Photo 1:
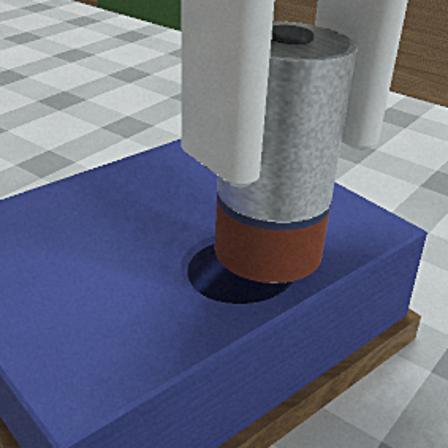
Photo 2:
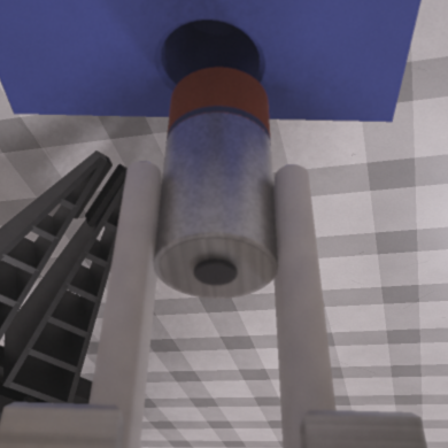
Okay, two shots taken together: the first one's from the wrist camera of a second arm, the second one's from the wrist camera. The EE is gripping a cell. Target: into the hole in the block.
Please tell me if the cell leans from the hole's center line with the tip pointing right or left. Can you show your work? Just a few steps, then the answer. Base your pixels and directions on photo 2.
Tip at (219, 103)
50 mm back along its center line: (215, 269)
If it were straight, that would be at (201, 268)
The difference has a component of 14.1 px right
At about 4.81 px/mm, that's 14.1 / 4.81 = 2.9 mm
Its rear end leans asin(2.9 / 50) = 3° that way, so its tip points left
So: left

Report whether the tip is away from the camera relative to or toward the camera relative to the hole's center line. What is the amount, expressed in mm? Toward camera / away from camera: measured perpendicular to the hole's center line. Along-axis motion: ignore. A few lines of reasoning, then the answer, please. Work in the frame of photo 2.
Photo 2: tip at (219, 103), hole at (209, 64)
Photo 1: tip at (268, 251), hole at (239, 265)
Let g be the gap along the axis, d the offset away from photo 2's camera, and s the offset to the right in photo 2
s ≈ 3.8 mm
In photo 2 it looks 10.0 mm out along the axis: 0.64 g + 0.77 d - 0.01 s = 10.0
In photo 1 it looks 3.4 mm out along the axis: 0.79 g - 0.52 d + 0.33 s = 3.4
Solving: g = 7.3 mm, d = 7.0 mm
So: away, 7.0 mm

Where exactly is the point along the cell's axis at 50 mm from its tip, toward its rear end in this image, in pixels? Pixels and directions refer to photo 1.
(290, 37)

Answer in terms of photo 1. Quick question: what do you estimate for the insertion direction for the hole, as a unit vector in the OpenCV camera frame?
[-0.03, 0.77, 0.63]

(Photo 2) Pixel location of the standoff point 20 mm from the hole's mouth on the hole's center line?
(202, 116)

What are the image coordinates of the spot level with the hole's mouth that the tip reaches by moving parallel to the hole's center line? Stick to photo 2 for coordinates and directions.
(221, 85)

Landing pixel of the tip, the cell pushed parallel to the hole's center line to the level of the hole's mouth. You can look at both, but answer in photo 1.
(267, 275)
